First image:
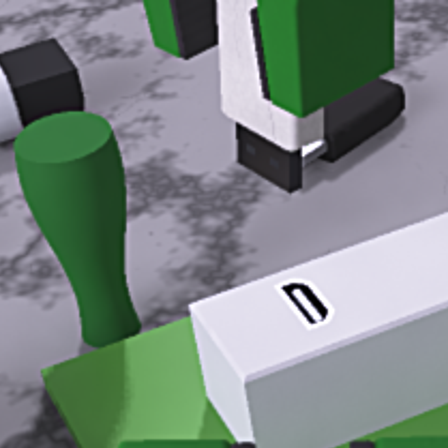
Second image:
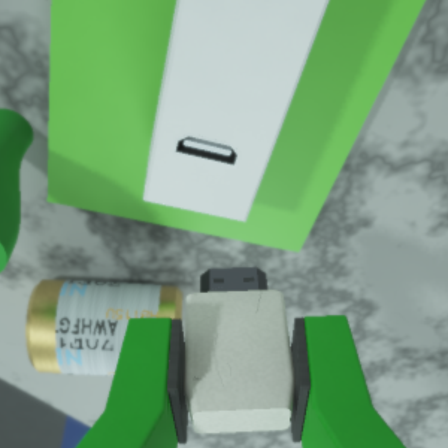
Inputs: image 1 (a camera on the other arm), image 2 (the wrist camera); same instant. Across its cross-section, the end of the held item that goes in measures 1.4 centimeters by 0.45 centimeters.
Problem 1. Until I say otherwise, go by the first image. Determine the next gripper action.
Tilt the held item's tail end 6° to the left and 2° nearer to the camera, pivoting on its tip. Roll it 16° clockwise, as seen from its tail end. Move the held item 3 mm to the right and 9 mm further from the camera. Then slide it straight in.

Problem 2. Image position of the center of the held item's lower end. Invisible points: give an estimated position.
(273, 174)

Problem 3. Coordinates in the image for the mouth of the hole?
(306, 301)

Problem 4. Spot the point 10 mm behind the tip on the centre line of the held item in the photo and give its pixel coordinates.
(272, 120)

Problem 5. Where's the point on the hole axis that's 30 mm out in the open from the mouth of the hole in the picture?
(288, 163)

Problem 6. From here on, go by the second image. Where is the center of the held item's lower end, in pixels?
(233, 275)

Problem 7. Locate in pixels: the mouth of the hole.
(207, 149)

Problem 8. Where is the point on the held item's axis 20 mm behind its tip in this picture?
(237, 343)

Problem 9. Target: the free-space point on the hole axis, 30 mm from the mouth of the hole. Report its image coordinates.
(204, 237)

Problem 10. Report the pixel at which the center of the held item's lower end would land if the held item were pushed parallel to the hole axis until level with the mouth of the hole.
(232, 176)

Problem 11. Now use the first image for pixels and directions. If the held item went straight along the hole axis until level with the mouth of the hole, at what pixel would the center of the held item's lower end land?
(296, 332)
